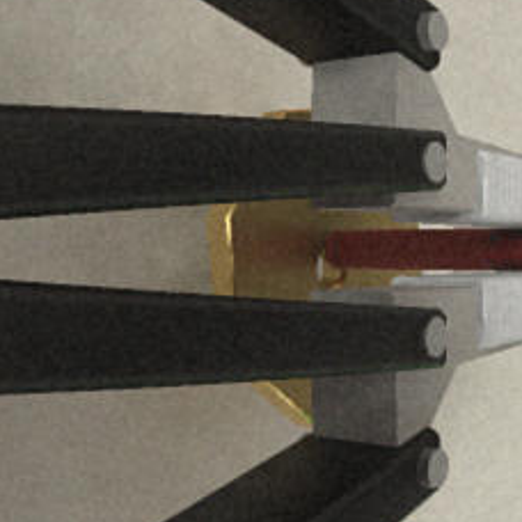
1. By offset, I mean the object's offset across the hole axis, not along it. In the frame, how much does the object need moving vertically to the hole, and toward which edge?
3.5 mm, toward the bottom edge
